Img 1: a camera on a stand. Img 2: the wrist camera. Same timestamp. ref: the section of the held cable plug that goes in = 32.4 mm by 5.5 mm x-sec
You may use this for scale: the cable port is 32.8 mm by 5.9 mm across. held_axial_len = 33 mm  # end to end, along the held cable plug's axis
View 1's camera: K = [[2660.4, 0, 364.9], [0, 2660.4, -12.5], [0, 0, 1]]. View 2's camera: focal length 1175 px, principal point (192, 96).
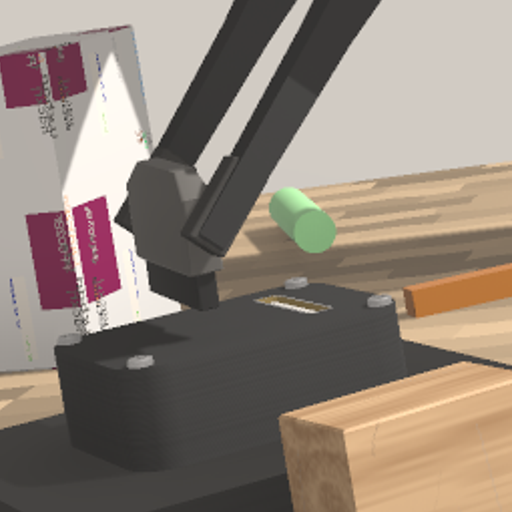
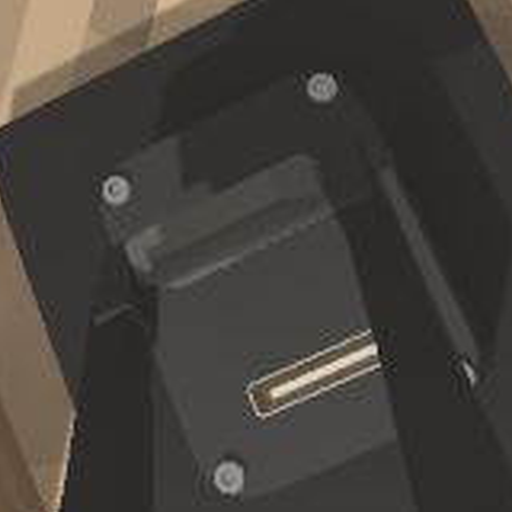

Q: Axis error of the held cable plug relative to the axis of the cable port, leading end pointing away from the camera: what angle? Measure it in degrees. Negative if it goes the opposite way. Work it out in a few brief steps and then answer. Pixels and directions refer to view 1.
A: If it were straight, the held cable plug would be seen about 80° from end-on
It's seen about 77° from end-on
Its back end leans 80 - 77 = 3° closer to the camera, so its leading end points farther from the camera
Answer: +3
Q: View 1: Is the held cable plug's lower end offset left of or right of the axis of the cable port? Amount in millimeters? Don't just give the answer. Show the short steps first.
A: Leading end at (184, 298), cable port at (292, 304)
Gap along the axis ≈ 7.6 mm
Pushed straight in, it lands at (189, 329)
Its miss has a component of 105.9 px left
Scale that way ≈ 4.12 px/mm
Offset = 105.9 / 4.12 = 25.7 mm
Answer: 25.7 mm left
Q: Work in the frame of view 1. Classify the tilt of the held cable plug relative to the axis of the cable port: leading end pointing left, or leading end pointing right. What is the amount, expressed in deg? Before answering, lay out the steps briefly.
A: Leading end at (184, 298)
30 mm back along its center line: (166, 177)
If it were straight, that would be at (163, 177)
The difference has a component of 3.1 px right
At about 4.18 px/mm, that's 3.1 / 4.18 = 0.7 mm
Its back end leans asin(0.7 / 30) = 1° that way, so its leading end points left
Answer: 1° left
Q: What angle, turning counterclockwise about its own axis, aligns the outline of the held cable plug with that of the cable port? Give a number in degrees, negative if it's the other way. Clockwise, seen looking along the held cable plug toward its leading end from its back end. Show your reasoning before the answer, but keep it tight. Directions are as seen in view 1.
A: Across its leading end, its midline runs from (174, 301) to (194, 296)
Matched to the cable port, that would run from (174, 301) to (194, 296)
So it's rolled about 0°
Answer: 0
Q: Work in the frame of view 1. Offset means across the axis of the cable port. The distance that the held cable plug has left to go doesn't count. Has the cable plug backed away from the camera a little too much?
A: No
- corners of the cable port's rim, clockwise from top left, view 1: (255, 300), (276, 295), (331, 307), (310, 313)
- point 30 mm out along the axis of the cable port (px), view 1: (272, 184)
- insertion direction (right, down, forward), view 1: [0.16, 0.98, 0.07]
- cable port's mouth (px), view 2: (330, 367)
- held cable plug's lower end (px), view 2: (266, 232)
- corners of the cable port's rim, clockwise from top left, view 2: (248, 387), (401, 318), (414, 347), (260, 416)
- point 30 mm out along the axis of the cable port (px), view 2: (296, 366)
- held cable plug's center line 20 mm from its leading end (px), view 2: (233, 223)
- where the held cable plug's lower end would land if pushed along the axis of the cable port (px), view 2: (275, 237)
